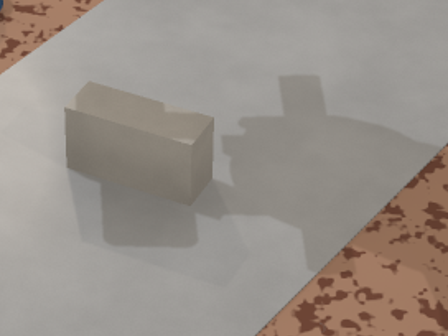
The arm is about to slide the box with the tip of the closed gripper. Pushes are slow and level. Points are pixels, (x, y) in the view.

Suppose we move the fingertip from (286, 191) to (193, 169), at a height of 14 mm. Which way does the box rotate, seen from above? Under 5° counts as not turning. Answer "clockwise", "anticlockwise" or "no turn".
no turn
